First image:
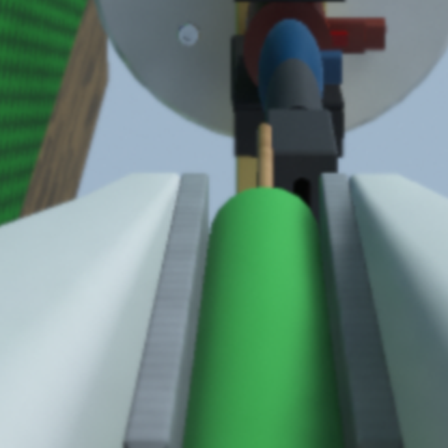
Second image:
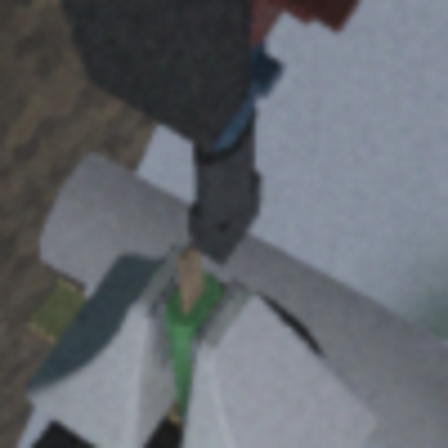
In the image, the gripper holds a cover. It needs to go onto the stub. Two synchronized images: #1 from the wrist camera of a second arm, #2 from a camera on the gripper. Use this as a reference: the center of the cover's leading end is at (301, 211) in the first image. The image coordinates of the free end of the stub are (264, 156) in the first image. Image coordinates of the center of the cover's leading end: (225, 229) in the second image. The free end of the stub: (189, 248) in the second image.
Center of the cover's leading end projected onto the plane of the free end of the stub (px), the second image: (225, 231)

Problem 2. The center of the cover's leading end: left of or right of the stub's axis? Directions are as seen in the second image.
Right

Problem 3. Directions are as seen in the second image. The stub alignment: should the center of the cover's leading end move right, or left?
Left

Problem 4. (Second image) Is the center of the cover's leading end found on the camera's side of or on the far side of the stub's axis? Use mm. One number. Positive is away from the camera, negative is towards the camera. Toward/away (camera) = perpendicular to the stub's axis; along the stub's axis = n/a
2.4

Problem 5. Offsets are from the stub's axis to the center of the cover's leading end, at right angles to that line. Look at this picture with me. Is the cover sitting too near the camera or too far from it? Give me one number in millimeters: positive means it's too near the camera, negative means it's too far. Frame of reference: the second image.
-2.4 mm
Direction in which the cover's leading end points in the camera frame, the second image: [0.02, 0.27, 0.96]
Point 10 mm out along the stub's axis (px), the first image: (264, 125)
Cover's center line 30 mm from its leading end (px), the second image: (224, 148)
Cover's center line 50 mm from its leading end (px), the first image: (290, 79)
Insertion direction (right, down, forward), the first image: [0.01, 0.17, -0.99]

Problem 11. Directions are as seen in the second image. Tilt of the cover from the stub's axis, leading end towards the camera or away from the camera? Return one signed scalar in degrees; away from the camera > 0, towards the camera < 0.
0.0
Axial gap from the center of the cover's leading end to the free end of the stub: 1.1 mm
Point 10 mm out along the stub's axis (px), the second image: (187, 224)
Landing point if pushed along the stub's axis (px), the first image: (302, 216)
